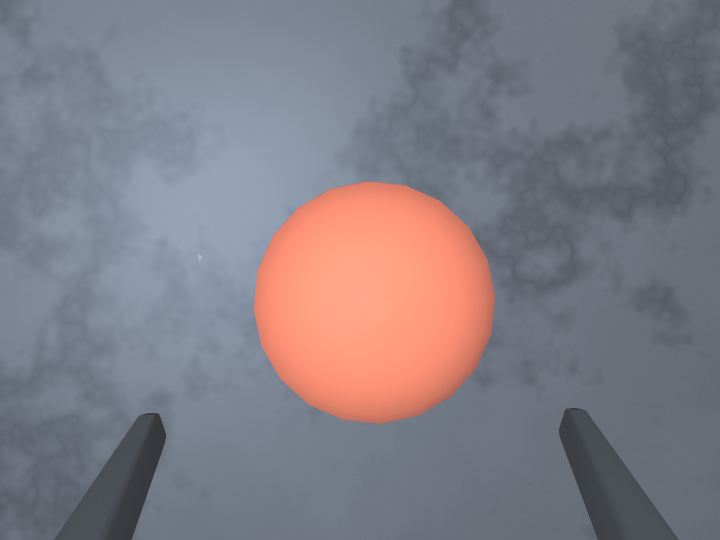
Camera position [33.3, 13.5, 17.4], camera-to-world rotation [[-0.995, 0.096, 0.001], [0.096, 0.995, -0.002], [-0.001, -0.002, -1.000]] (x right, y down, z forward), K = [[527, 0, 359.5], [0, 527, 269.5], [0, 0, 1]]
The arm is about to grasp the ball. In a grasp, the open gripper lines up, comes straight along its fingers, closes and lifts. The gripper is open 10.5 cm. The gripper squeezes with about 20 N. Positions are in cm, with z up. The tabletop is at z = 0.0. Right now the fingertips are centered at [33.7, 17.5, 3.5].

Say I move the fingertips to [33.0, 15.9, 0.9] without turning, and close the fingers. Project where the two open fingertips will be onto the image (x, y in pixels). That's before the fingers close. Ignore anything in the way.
[211, 348] and [546, 344]

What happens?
A finger catches its edge, and pushes it aside.

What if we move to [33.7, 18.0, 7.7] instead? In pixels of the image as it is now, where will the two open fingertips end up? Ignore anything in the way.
[81, 518] and [650, 511]
